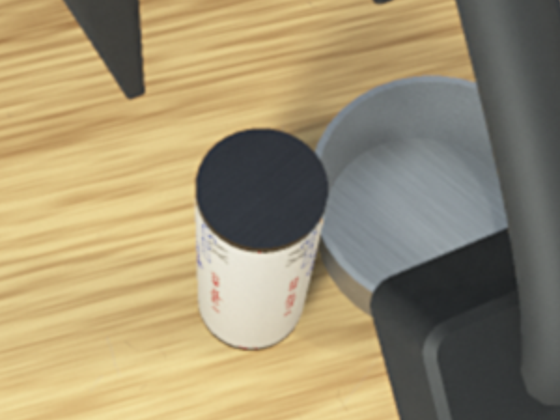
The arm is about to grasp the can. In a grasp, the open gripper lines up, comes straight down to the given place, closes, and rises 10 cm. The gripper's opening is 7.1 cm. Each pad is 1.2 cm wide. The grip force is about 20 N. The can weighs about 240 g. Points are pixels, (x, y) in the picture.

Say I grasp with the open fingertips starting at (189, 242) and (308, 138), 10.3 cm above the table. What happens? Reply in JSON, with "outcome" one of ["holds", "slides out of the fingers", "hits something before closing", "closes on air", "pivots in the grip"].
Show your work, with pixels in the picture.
Way in: clear.
The fingers overlap it by 3.1 cm from their tips.
Width at the pads: 5.2 cm
Once gripped, the pads press on it about 15° from head-on.
Weight: about 240 g
Center of mass: (255, 250), 1.2 cm horizontally from the middle of where it's gripped
The pads can hold that.
Answer: {"outcome": "holds"}
